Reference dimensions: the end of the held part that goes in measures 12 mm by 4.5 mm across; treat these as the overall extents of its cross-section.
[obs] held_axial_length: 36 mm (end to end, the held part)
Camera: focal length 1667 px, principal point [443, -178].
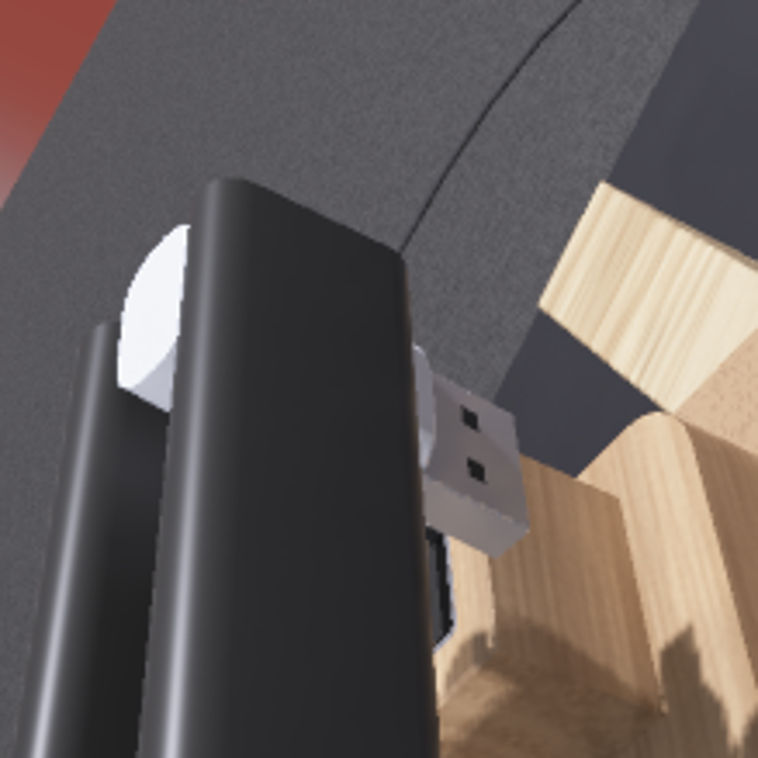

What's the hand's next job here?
Tilt the held part's rear end 3 degrees down in the image and 5 degrees farther from the camera, pivoting on its tip. Shift the held part 9.6 mm down in the image and 11.7 mm farther from the camera. Then slide it straight in.
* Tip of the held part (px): [505, 485]
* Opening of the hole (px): [432, 583]
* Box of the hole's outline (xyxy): [413, 510, 453, 661]
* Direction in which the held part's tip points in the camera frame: [0.76, 0.54, 0.38]
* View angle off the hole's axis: 61 degrees
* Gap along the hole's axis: 3.0 mm
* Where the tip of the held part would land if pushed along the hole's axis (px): [534, 497]
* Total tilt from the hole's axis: 6 degrees
